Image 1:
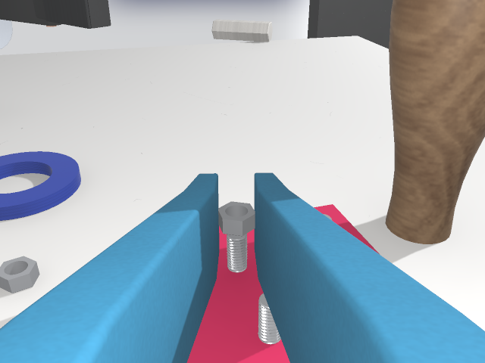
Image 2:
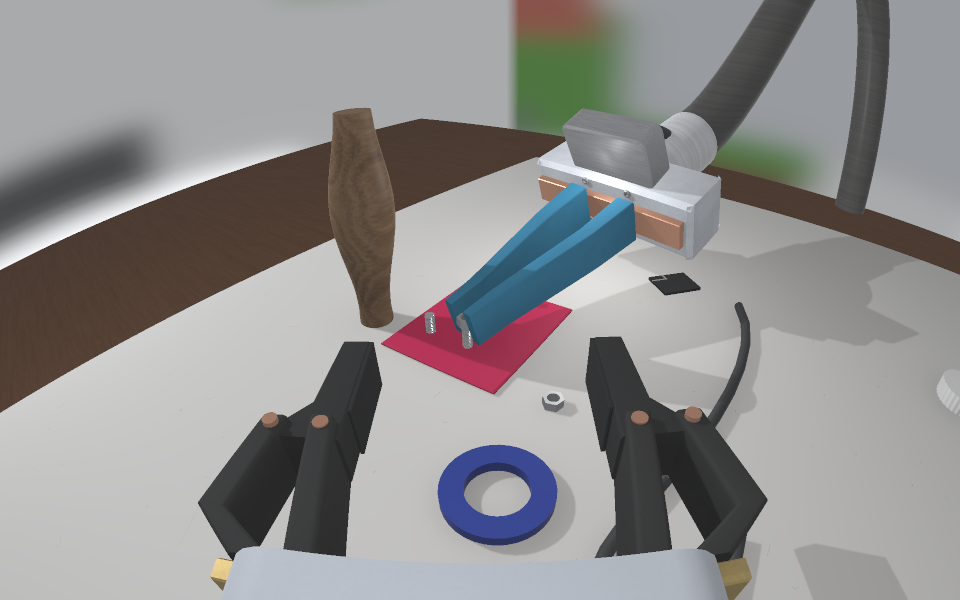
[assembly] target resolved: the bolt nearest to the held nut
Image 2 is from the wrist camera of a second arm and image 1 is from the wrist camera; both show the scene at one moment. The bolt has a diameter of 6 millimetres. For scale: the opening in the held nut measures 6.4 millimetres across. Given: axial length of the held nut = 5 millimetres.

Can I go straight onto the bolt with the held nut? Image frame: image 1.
Yes. It's lined up and straight, so push it straight on.
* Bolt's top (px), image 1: (236, 233)
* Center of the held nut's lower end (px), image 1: (236, 226)
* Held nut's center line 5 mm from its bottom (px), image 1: (236, 211)
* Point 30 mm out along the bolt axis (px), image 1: (235, 136)
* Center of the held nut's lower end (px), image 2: (466, 324)
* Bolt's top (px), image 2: (467, 328)
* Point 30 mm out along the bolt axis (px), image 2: (465, 281)
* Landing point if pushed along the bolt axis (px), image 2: (466, 328)
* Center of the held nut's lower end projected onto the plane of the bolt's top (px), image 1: (236, 233)
